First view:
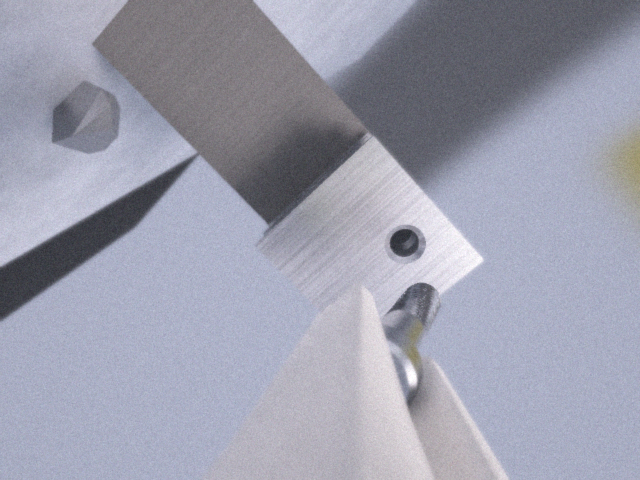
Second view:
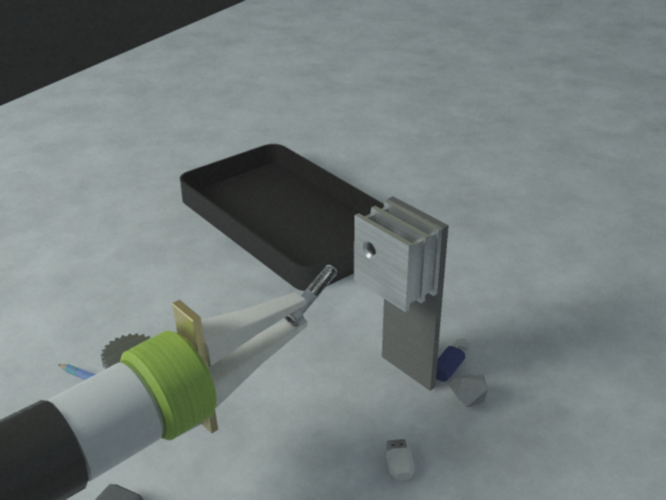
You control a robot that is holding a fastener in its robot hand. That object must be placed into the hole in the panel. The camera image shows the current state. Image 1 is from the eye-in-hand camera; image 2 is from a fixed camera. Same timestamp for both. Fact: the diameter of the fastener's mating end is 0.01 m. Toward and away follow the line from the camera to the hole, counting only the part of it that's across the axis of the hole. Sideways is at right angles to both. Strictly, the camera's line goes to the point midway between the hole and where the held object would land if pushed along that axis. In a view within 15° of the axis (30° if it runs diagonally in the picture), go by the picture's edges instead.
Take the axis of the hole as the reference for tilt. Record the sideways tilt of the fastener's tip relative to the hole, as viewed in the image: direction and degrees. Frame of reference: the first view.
Right, 15°
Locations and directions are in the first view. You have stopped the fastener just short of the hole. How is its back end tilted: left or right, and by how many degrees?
Left, 15°
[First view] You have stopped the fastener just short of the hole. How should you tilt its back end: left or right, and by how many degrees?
Right, 15°
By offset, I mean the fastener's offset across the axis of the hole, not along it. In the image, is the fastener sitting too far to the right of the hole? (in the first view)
No
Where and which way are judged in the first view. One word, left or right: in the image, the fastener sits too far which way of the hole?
left
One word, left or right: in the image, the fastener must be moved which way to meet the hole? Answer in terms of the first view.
right
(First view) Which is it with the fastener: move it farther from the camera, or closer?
Move it closer to the camera, 3.3 mm.
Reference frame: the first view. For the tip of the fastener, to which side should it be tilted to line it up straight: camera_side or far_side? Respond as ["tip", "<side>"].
["tip", "camera_side"]
